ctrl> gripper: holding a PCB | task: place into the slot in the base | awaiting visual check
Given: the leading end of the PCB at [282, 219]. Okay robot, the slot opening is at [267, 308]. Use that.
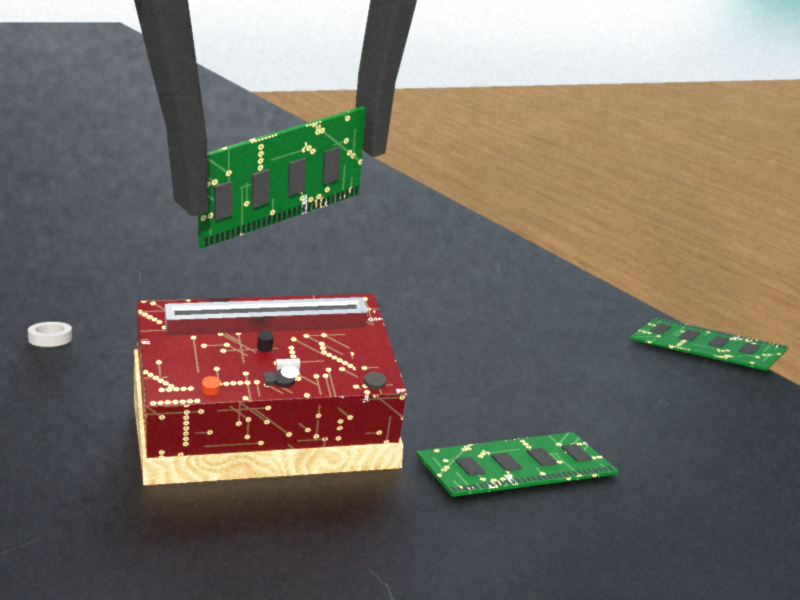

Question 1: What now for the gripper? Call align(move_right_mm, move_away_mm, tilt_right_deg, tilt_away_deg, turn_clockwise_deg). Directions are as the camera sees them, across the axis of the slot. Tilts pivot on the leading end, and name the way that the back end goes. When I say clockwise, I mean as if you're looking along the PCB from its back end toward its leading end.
align(-2.7, 1.3, 2, 1, 26)
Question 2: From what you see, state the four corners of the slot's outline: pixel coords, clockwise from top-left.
[174, 308], [356, 302], [358, 307], [174, 314]
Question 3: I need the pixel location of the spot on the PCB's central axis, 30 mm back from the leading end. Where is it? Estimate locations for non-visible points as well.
[284, 141]
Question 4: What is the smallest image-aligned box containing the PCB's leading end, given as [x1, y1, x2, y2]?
[201, 193, 356, 248]
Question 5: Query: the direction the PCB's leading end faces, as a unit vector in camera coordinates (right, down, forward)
[-0.08, 0.79, 0.61]
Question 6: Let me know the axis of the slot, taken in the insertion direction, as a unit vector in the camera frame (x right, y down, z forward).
[-0.12, 0.80, 0.59]
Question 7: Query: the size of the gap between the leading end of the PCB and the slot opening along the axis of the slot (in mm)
38.3 mm
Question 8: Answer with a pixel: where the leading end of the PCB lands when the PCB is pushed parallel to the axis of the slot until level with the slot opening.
[275, 310]
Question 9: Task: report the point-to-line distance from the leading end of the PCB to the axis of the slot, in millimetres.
3.0 mm
